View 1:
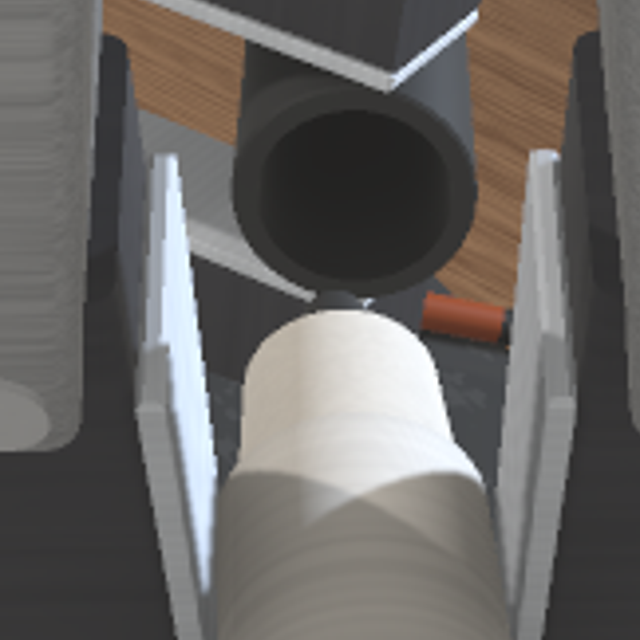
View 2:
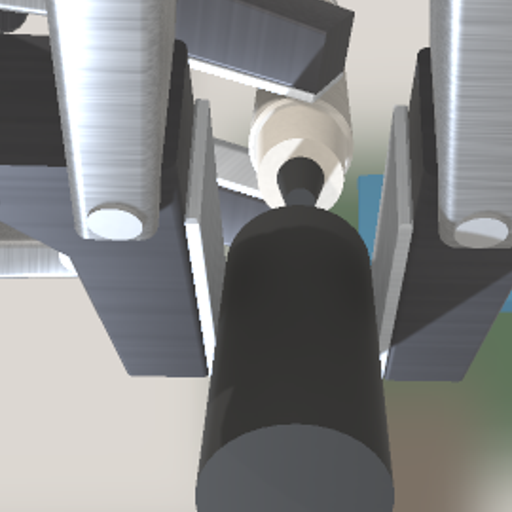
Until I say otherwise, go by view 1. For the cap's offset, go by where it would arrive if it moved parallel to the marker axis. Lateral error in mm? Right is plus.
2.2 mm
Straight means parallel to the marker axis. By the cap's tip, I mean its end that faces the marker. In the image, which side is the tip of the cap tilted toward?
Left
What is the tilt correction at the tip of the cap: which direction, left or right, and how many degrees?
Right, 3.6°
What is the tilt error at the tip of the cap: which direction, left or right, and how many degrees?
Left, 3.6°
